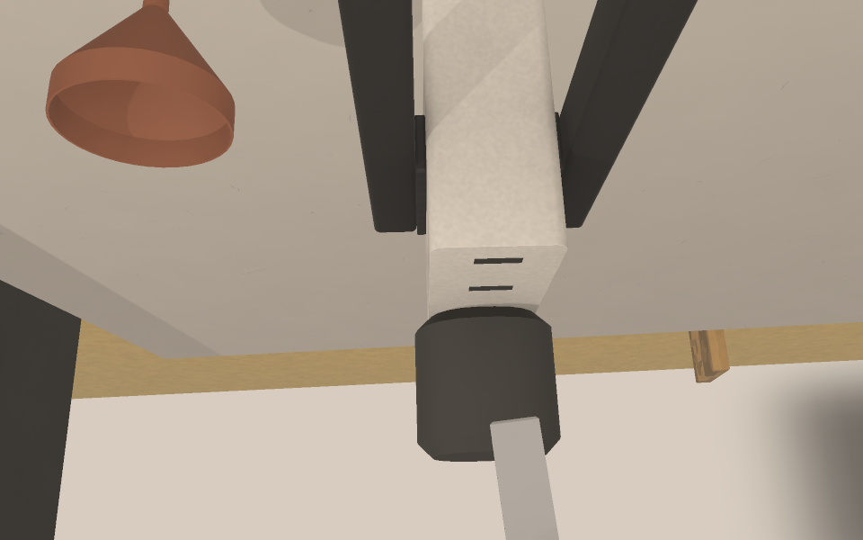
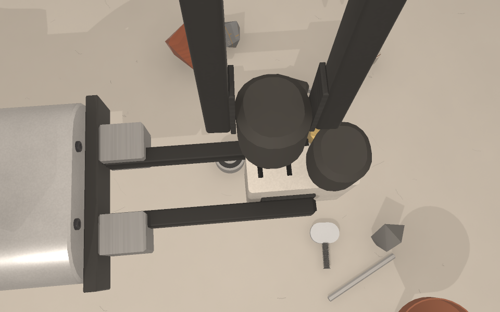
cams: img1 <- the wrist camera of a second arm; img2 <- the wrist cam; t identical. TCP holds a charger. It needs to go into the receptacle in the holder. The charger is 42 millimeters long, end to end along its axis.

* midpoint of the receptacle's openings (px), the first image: [494, 275]
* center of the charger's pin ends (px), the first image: [513, 426]
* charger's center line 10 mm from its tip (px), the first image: [525, 503]
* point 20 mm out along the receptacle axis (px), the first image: [502, 407]
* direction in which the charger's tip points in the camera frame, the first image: [-0.12, -0.93, 0.35]
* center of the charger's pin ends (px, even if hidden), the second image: [269, 153]
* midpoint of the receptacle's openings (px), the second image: [274, 168]
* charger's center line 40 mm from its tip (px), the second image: [273, 109]
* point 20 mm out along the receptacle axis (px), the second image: [278, 157]
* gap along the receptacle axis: 23.3 mm
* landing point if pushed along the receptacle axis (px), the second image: [265, 167]
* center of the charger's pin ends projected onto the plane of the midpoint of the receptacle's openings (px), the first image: [502, 266]

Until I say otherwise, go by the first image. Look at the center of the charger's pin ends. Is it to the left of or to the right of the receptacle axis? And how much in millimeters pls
right, 1.3 mm

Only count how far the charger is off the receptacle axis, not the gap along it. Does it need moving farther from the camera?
Yes.

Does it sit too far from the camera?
No.

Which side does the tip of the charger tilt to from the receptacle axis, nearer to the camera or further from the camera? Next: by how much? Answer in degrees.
further, 0.9 degrees

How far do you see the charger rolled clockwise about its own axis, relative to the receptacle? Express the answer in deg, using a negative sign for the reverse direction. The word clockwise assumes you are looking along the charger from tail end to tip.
-5.8

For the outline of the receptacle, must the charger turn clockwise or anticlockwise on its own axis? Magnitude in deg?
clockwise, 5.8 degrees

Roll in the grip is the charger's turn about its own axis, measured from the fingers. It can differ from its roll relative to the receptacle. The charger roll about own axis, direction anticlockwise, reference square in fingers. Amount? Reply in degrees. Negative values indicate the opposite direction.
8.1

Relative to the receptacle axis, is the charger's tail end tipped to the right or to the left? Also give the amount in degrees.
right, 5.0 degrees
